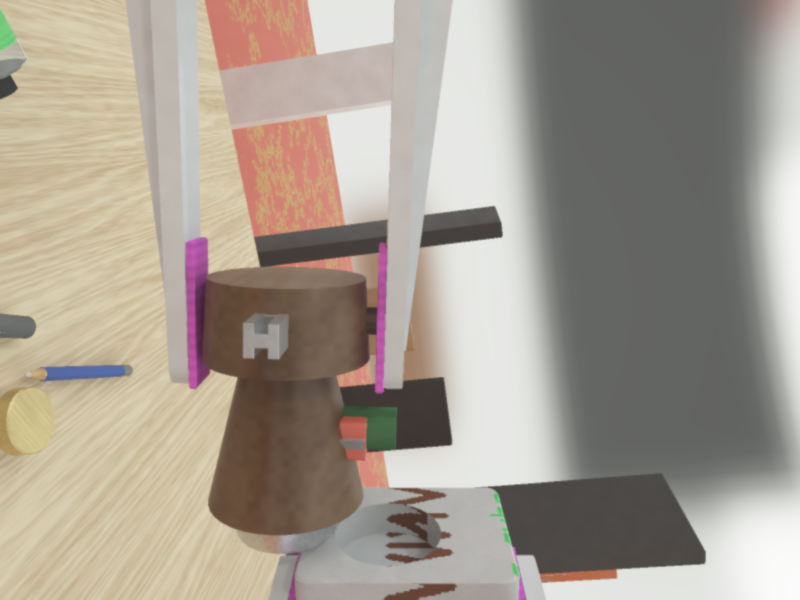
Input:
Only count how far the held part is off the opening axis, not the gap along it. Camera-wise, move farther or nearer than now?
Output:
Nearer
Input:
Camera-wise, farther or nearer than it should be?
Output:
Farther
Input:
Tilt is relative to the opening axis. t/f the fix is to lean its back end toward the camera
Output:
true
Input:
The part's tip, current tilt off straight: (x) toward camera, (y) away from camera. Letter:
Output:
x
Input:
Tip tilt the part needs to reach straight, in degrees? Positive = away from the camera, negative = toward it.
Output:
+3°
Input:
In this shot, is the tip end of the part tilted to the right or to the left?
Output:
It's tilted to the left.
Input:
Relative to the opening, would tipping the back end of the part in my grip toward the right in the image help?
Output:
No
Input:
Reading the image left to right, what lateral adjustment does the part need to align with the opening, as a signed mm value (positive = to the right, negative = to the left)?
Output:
+22.0 mm
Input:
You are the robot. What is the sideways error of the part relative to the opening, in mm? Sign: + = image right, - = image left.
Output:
-22.0 mm
